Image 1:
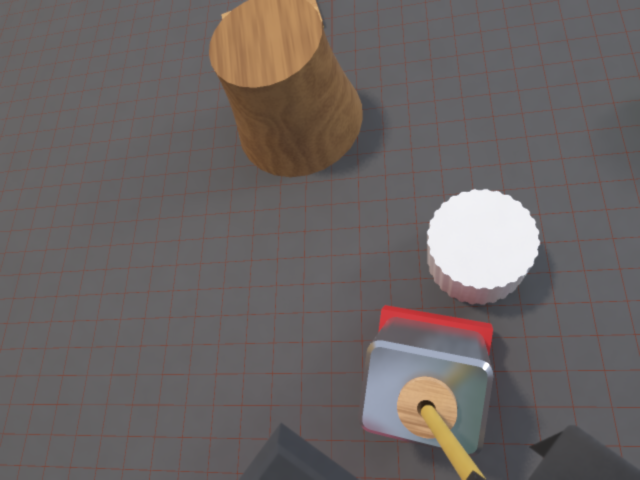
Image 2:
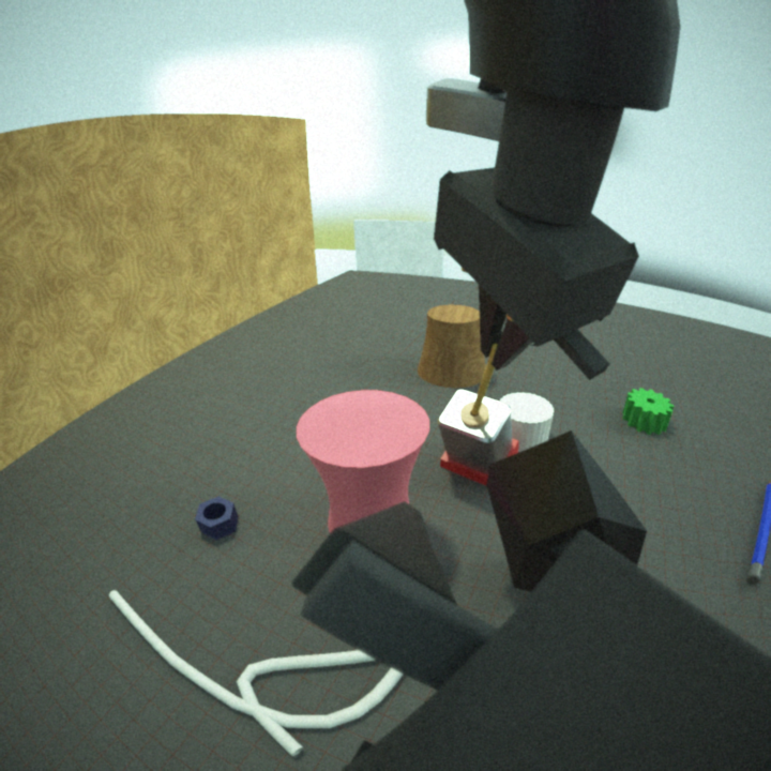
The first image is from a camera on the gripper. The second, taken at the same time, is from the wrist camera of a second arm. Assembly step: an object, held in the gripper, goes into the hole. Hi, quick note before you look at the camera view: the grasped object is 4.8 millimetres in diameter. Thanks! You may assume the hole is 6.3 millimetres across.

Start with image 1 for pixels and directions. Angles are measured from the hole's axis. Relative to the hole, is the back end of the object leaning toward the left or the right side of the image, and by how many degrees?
Toward the right side, 17 degrees
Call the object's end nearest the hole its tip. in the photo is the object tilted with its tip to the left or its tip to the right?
left
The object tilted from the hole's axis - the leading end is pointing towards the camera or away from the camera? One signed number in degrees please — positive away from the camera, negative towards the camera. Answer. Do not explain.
4
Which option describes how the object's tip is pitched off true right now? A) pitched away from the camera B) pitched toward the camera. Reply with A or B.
A
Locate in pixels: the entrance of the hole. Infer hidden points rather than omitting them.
(426, 409)
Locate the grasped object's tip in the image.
(428, 412)
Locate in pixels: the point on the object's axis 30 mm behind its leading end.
(456, 454)
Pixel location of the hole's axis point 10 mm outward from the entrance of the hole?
(424, 421)
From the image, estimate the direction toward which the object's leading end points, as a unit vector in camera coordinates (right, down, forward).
[-0.02, 0.00, 1.00]
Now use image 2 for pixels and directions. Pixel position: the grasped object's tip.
(475, 411)
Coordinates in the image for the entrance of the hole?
(474, 412)
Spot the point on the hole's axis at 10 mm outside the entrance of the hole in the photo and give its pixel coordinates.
(473, 403)
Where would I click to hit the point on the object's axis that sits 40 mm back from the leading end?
(488, 374)
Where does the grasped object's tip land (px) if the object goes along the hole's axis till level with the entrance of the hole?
(475, 413)
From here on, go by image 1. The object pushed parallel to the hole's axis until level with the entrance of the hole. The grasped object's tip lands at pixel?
(428, 410)
